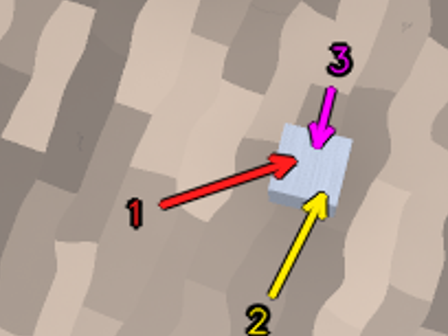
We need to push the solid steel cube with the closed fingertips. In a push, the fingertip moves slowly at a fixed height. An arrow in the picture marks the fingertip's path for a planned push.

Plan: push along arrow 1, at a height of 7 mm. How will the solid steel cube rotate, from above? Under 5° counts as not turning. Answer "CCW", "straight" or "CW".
CW
